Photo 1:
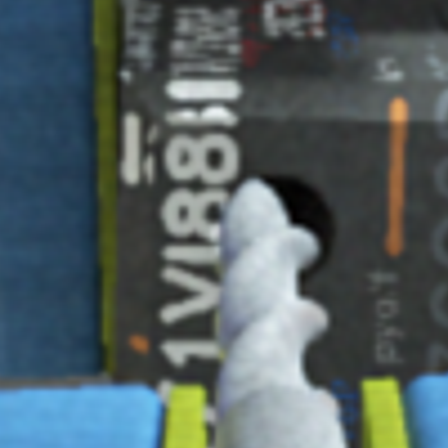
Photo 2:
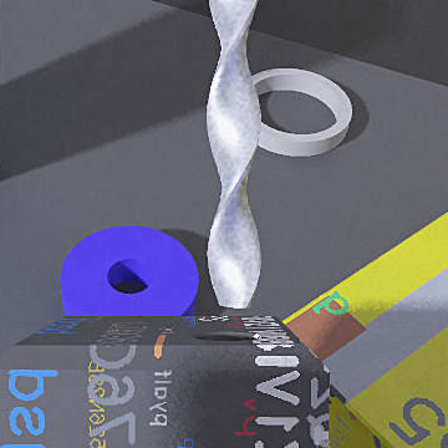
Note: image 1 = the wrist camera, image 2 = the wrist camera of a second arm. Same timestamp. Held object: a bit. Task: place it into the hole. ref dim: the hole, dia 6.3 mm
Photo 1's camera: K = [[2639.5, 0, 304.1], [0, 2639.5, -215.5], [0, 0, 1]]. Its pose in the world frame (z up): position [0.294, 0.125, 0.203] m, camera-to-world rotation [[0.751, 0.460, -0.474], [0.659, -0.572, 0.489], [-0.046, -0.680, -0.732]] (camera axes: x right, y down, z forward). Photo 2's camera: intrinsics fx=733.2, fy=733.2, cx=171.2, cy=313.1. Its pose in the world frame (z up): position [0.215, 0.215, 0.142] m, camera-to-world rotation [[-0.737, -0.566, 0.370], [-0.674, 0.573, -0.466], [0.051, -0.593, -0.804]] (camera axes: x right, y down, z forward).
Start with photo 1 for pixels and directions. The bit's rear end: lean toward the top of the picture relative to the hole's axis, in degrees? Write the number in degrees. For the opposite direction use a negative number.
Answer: 0
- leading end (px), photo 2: (234, 305)
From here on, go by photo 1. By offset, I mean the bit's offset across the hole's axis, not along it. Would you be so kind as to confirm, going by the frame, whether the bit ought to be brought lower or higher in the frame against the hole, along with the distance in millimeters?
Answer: Lower, 1.2 mm
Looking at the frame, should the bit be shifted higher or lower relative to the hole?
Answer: Lower
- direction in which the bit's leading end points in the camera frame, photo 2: [0.01, 0.99, 0.10]
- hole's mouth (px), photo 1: (277, 234)
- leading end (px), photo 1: (265, 226)
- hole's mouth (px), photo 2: (226, 336)
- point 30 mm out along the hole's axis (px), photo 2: (227, 20)
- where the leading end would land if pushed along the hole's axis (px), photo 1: (264, 211)
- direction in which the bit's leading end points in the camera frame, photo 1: [-0.03, -0.08, 1.00]
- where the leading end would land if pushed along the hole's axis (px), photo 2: (234, 337)
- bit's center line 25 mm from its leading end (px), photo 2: (233, 37)
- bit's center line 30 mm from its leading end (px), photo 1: (276, 408)
